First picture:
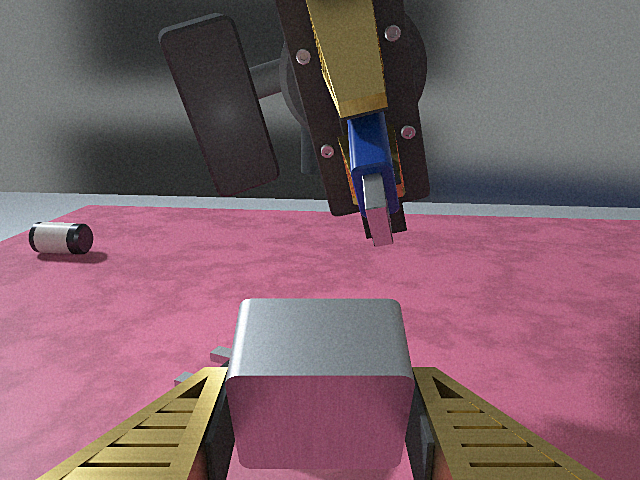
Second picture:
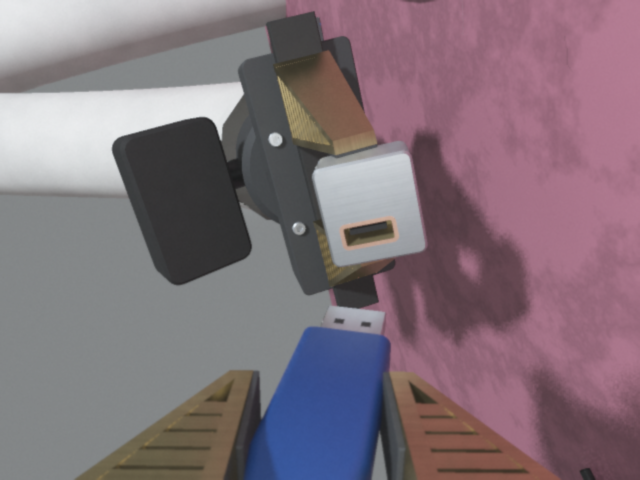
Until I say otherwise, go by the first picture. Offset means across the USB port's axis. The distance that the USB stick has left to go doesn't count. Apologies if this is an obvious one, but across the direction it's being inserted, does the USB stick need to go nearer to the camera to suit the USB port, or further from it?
further

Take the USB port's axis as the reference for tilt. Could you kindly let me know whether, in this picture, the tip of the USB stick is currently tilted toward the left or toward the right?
The tip is tilted toward the left.

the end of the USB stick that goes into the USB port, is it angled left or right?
left

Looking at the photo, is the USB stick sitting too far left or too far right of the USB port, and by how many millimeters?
Too far right, 8 mm

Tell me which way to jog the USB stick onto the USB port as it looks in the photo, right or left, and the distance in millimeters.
Left, 8 millimeters

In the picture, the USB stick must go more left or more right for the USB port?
More left

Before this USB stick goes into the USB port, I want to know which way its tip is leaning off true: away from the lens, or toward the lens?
Away from the lens

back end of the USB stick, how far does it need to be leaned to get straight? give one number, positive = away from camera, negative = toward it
+8°

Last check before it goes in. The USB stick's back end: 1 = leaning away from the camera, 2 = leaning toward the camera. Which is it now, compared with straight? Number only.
2
